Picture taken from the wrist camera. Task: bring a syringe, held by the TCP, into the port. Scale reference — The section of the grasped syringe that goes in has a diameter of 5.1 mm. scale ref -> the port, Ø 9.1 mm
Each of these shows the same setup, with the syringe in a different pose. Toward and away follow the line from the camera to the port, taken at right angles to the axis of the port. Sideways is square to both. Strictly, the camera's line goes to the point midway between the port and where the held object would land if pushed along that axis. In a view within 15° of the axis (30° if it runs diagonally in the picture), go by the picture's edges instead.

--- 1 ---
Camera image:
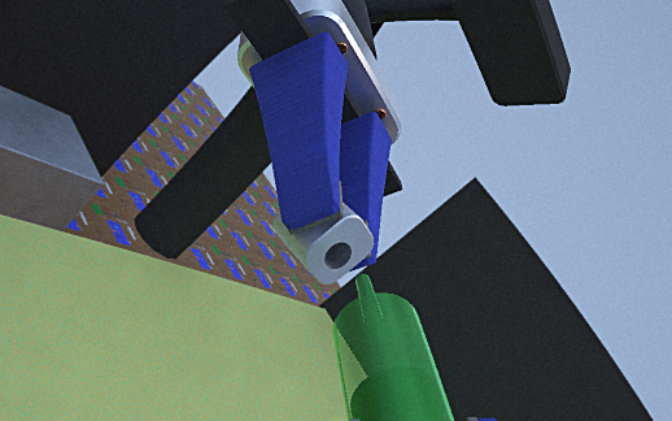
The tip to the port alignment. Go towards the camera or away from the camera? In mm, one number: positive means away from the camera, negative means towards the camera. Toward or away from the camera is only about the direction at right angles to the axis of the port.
-2

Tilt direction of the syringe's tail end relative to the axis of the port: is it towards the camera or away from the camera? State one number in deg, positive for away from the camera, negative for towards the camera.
-15
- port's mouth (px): [338, 255]
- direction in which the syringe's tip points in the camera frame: [-0.01, -0.62, 0.78]

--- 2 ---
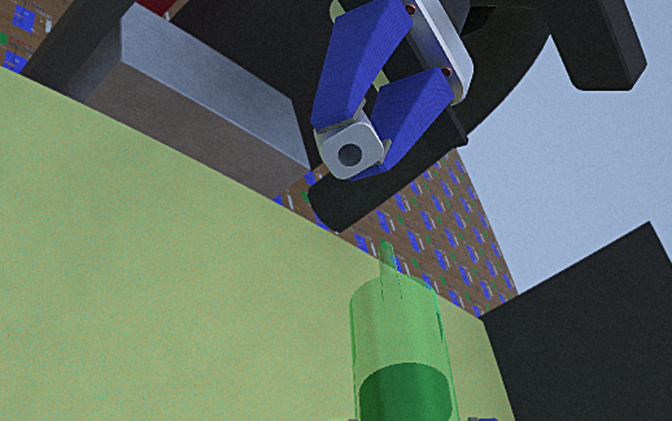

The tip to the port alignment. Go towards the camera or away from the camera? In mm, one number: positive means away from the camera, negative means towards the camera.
0

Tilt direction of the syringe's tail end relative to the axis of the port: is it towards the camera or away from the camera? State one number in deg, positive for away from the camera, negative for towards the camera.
7
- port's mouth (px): [349, 155]
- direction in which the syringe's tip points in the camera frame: [0.06, -0.75, 0.66]

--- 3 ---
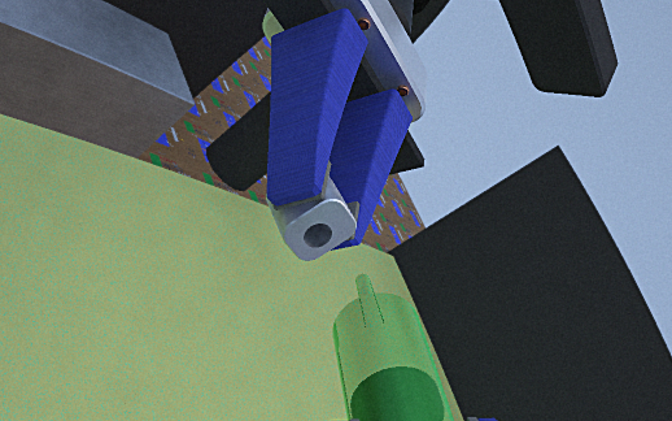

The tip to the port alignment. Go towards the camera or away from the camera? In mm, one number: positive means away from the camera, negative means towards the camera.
-3

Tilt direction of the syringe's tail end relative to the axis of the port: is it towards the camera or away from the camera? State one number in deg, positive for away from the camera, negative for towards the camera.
-11
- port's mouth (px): [317, 235]
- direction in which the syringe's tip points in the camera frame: [-0.01, -0.62, 0.78]

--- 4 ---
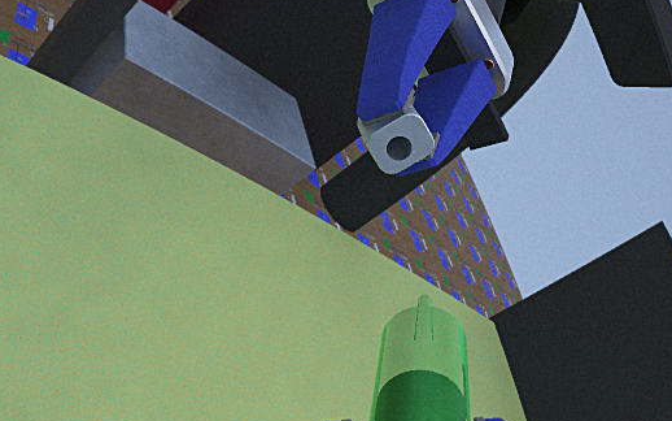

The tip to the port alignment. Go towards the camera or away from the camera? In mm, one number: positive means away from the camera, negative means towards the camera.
-22

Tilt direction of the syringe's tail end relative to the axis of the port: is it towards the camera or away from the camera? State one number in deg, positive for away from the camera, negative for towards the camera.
-11
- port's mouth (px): [399, 148]
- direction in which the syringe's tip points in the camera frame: [0.24, -0.54, 0.80]

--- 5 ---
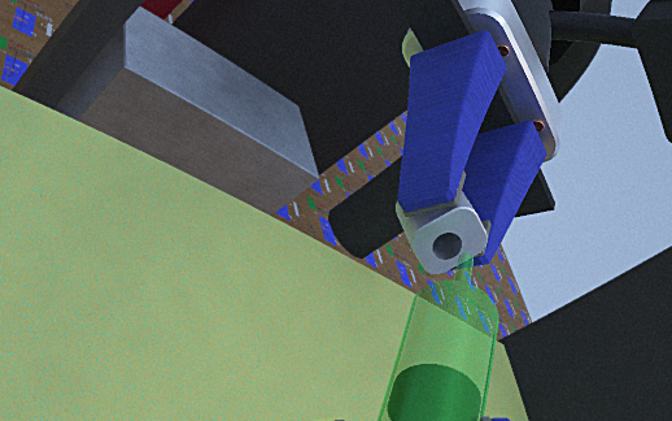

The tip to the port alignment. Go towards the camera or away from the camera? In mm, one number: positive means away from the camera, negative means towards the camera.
1
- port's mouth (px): [447, 246]
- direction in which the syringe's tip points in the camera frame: [0.36, -0.70, 0.62]

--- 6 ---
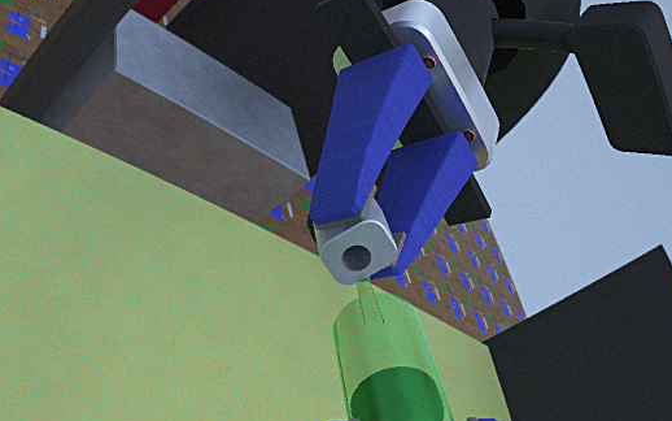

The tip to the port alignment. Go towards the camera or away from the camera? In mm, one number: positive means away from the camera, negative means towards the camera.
0

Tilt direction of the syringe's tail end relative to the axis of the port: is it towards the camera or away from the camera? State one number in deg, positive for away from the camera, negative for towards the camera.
0
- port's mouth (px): [356, 258]
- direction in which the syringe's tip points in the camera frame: [-0.01, -0.62, 0.78]

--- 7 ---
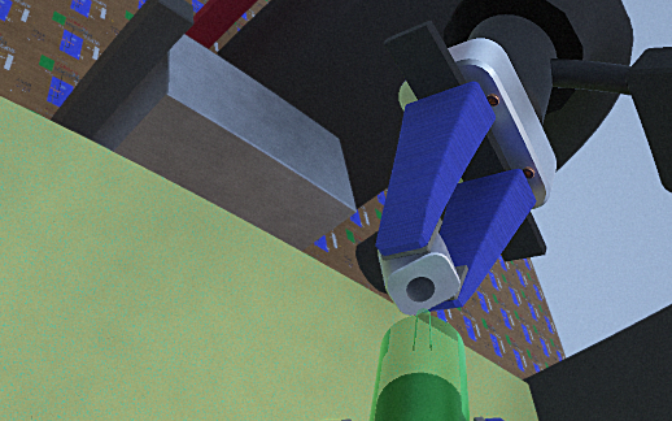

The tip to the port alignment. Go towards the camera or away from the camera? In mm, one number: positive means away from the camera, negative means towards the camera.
-1

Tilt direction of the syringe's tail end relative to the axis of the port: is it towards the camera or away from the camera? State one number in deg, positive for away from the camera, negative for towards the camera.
-10
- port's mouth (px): [420, 289]
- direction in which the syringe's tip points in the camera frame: [0.24, -0.48, 0.84]
